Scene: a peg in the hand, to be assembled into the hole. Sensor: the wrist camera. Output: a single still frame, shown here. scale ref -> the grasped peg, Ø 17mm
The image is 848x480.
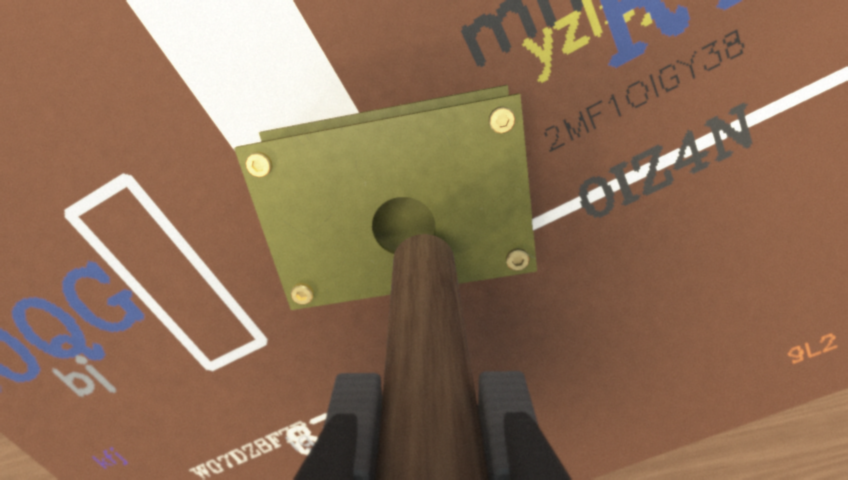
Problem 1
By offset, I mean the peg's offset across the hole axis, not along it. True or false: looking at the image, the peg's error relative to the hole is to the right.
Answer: True

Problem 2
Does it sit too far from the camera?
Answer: Yes.

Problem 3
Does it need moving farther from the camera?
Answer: No.

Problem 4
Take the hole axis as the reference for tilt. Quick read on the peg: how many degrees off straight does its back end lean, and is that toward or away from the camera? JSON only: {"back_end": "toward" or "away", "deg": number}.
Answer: {"back_end": "away", "deg": 3}

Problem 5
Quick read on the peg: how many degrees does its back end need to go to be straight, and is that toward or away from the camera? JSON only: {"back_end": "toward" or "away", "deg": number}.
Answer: {"back_end": "toward", "deg": 3}

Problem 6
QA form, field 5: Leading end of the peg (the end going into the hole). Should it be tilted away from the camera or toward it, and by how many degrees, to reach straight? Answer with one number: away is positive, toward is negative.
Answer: 3°
